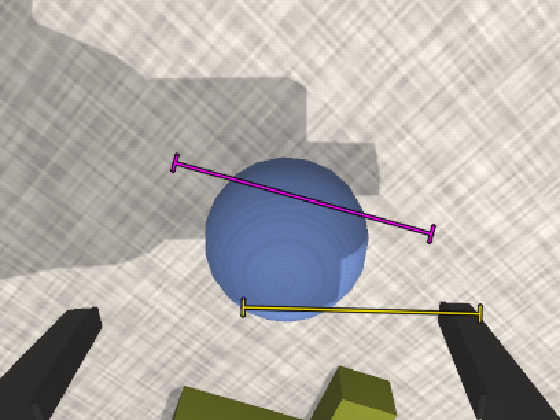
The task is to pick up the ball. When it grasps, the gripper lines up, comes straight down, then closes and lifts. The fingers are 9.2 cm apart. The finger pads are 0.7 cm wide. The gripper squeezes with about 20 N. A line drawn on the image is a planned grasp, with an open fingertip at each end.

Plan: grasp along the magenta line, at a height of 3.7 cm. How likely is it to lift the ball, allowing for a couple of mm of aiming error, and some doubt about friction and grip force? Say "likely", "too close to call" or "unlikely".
unlikely
